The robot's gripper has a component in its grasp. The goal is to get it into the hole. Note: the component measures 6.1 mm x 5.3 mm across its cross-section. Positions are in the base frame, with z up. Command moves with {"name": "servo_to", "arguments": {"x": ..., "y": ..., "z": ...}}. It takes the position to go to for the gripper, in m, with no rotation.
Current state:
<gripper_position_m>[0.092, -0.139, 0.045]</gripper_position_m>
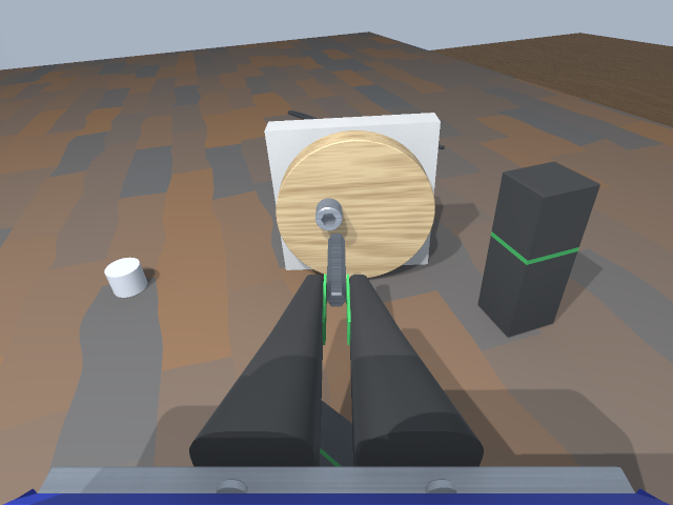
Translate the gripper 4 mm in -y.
{"name": "servo_to", "arguments": {"x": 0.092, "y": -0.143, "z": 0.045}}
